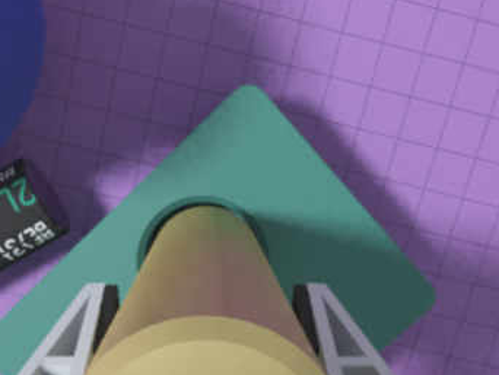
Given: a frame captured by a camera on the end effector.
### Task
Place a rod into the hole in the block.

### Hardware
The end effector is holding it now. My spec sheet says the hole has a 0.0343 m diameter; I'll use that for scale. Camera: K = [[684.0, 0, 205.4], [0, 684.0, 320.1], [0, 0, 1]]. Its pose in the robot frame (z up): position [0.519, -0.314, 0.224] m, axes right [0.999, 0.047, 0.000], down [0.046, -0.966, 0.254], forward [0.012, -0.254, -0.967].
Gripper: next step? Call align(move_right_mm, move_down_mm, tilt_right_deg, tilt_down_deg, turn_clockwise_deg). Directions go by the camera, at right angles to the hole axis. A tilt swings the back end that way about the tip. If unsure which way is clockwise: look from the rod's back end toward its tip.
align(-0.9, 1.1, 0, 0, 0)
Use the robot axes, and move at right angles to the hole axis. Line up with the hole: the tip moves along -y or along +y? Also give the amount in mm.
1.1 mm -y
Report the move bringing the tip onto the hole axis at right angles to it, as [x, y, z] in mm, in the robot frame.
[-0.8, -1.1, 0.0]
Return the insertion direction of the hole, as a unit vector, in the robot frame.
[0.00, 0.00, -1.00]
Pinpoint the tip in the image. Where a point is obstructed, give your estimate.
(206, 259)
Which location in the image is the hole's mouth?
(203, 262)
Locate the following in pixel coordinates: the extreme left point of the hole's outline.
(143, 262)
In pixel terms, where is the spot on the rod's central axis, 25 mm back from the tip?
(206, 276)
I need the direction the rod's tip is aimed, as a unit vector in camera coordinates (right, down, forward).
[0.00, -0.25, 0.97]
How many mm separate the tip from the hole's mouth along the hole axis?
Hard to tell from nearly end-on: about 0 to 7 mm. A side view would help.
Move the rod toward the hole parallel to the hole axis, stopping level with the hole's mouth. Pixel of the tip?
(206, 259)
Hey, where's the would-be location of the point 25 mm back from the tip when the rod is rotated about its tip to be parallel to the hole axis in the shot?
(206, 276)
